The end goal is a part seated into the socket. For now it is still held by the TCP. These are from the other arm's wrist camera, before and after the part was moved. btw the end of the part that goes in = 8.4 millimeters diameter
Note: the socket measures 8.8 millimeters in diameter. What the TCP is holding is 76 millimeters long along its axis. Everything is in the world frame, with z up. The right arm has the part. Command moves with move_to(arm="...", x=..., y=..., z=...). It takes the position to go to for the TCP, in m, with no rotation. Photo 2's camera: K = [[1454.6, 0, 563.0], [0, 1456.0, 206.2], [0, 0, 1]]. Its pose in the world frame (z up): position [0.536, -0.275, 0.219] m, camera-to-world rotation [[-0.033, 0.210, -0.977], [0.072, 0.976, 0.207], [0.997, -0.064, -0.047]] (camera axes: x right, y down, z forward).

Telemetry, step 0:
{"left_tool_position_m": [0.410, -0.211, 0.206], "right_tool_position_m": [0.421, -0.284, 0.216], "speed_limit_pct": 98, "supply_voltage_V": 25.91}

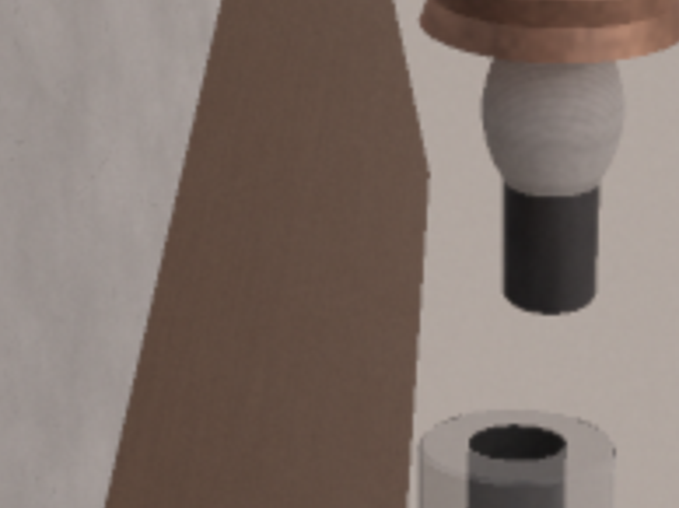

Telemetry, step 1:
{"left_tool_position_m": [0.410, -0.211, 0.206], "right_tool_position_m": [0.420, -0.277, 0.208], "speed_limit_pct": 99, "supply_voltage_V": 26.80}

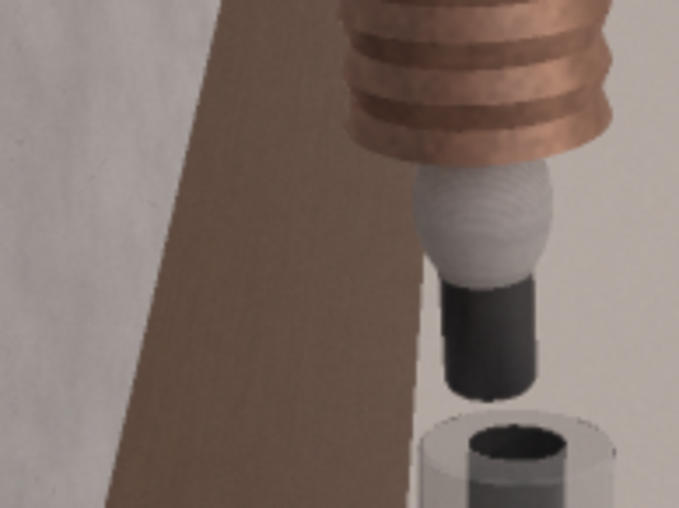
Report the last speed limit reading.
99%
